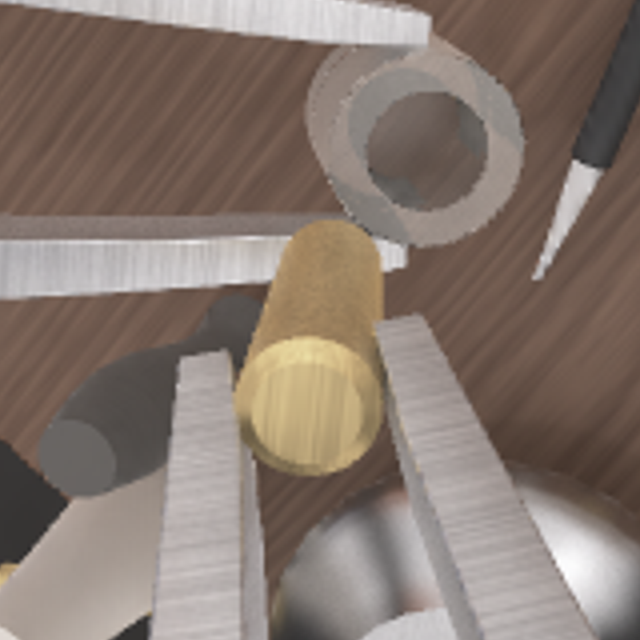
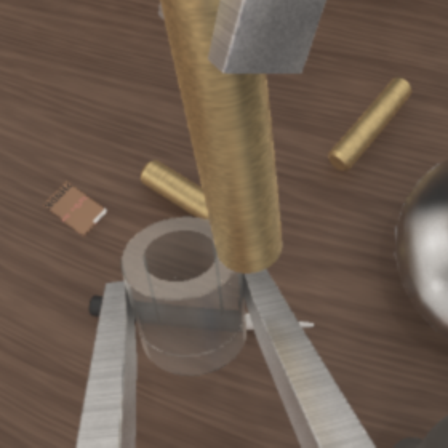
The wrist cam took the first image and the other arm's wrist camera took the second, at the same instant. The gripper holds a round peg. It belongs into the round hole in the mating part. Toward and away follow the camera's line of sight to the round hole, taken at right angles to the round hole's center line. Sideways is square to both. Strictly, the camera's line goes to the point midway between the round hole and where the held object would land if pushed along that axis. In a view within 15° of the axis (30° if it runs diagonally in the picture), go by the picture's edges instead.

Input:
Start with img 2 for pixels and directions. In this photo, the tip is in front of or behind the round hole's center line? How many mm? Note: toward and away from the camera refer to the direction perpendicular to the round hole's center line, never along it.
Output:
in front, 14 mm
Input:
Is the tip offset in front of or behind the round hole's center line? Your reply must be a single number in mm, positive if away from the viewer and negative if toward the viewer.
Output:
-14
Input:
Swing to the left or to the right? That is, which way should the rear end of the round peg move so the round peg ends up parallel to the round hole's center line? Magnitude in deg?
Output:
right, 3°
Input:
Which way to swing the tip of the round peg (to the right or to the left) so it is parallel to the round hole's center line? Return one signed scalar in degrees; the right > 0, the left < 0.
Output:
-3
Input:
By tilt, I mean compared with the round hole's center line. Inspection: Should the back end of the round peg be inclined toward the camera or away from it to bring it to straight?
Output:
The back end should be inclined 9° away from the camera.
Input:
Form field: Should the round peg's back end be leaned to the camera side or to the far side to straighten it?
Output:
The back end should be leaned 9° to the far side.
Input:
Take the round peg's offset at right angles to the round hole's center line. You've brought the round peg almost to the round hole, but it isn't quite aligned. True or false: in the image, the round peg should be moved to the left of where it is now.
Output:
True
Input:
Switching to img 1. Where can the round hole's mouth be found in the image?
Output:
(428, 151)
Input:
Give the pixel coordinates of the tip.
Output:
(331, 265)
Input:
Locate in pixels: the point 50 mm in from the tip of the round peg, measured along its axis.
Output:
(316, 356)
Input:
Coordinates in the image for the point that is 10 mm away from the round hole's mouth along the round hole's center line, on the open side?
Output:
(440, 166)
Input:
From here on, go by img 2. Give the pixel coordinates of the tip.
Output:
(249, 251)
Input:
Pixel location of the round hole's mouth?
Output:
(179, 254)
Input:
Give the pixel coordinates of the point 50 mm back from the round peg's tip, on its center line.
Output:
(222, 77)
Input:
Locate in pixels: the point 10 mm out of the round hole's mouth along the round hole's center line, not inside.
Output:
(174, 226)
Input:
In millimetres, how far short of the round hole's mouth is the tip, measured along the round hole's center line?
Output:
11 mm
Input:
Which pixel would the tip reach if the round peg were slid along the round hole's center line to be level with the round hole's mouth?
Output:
(252, 284)
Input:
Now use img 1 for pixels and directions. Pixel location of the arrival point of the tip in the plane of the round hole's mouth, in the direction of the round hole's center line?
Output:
(323, 244)
